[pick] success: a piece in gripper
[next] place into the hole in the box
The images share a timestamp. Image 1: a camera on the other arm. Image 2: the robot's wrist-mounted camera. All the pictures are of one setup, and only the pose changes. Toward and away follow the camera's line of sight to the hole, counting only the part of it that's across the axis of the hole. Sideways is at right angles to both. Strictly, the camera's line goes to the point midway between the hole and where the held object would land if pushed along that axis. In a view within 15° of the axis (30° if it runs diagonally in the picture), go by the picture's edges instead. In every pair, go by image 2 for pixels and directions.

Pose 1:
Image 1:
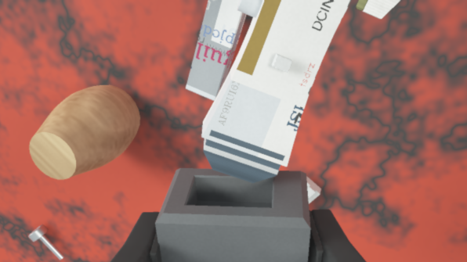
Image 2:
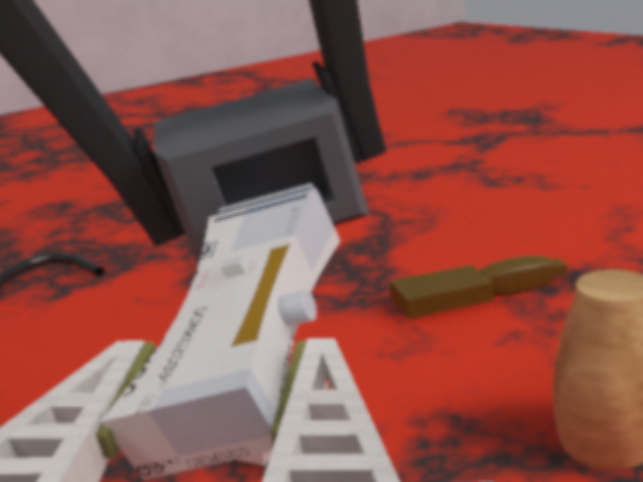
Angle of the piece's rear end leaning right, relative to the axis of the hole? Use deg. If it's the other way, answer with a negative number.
-23
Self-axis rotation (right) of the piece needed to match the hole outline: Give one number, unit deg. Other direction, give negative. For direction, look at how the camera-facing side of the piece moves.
6
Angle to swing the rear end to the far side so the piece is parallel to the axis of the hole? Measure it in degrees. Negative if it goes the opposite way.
-6
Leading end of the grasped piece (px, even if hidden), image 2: x=283, y=209

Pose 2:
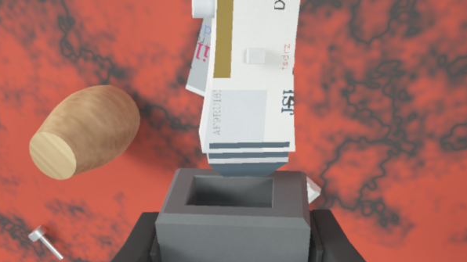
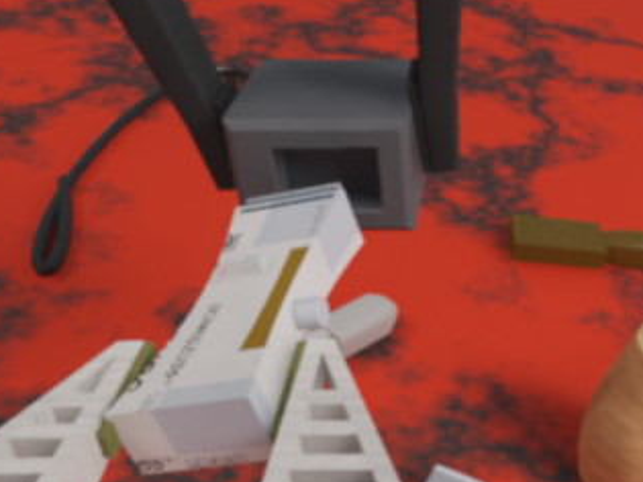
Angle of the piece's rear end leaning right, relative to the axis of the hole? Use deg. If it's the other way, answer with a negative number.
-3
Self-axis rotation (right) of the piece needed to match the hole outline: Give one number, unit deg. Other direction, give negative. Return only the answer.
13
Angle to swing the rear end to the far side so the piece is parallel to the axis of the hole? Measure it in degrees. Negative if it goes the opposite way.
-3
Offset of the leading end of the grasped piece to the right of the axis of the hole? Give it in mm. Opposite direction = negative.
-1.9
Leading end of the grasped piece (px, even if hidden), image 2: x=310, y=204

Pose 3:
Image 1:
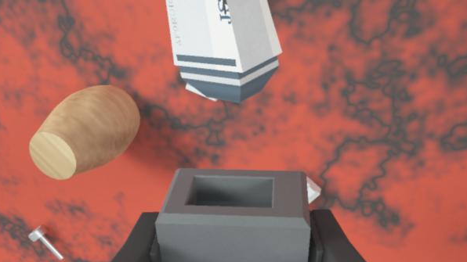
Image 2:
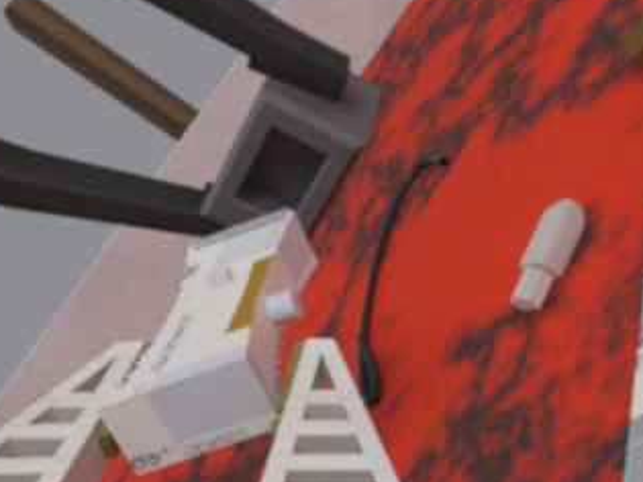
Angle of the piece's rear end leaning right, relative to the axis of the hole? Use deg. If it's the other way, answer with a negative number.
1
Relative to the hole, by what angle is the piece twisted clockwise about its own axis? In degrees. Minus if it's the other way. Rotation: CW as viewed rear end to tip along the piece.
40
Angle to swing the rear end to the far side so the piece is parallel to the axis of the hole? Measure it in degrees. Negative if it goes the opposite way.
10
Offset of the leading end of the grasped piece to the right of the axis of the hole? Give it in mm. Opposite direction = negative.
1.4
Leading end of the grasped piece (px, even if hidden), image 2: x=260, y=240

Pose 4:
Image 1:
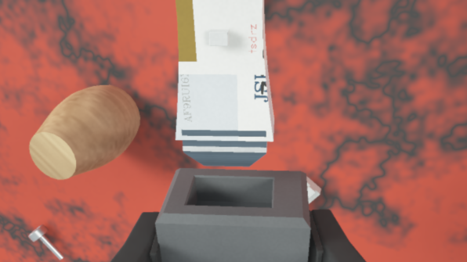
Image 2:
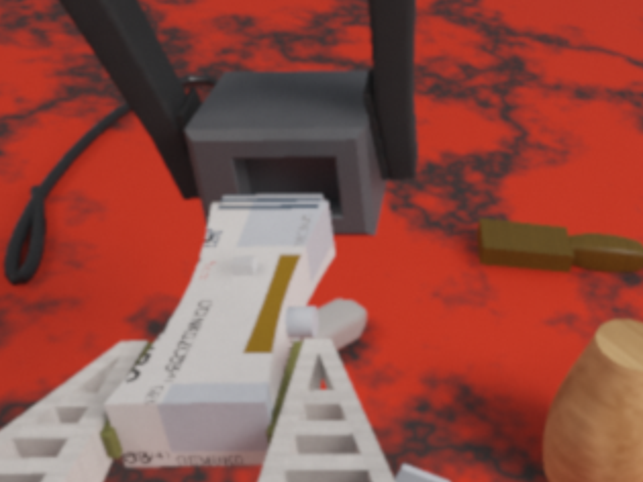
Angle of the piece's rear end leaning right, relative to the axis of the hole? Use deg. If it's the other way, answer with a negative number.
0
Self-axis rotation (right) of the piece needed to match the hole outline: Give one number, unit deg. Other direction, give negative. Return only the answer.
0
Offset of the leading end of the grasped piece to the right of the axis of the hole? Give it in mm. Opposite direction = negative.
0.6
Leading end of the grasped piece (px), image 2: x=282, y=209

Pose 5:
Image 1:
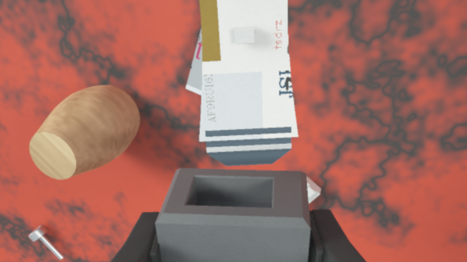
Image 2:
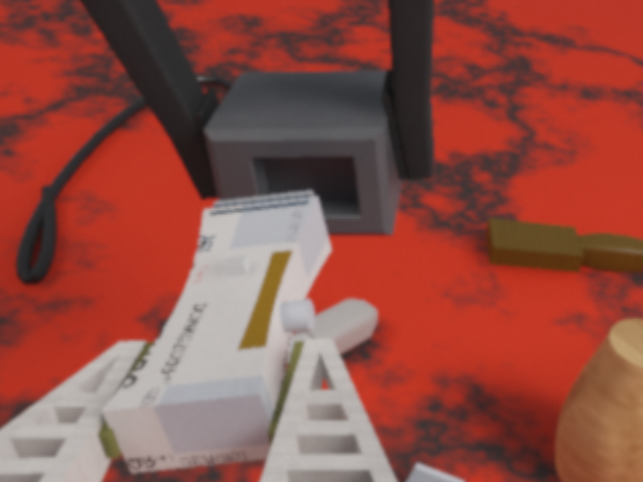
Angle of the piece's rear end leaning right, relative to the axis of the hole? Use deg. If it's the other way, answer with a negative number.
1
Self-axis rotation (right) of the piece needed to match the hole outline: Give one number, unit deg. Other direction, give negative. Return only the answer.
6
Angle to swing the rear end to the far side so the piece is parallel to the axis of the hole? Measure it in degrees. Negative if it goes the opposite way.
1
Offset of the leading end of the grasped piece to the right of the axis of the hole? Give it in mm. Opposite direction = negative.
-5.1
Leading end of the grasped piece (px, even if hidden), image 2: x=276, y=210

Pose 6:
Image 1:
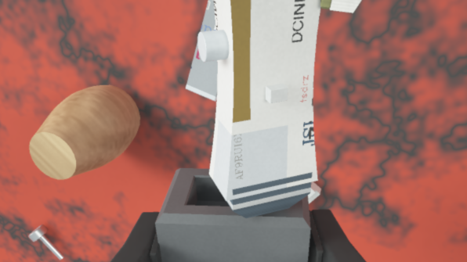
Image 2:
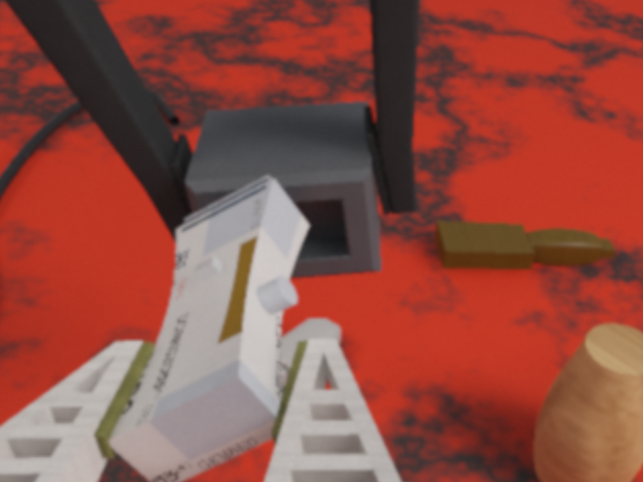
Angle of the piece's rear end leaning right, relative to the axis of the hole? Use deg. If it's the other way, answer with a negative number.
-1
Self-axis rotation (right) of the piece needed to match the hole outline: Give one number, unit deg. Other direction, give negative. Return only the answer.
26
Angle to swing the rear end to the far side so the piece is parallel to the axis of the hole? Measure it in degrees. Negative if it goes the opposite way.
1
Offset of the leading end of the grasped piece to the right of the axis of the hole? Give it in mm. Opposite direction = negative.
-12.0
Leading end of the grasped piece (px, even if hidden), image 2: x=247, y=206
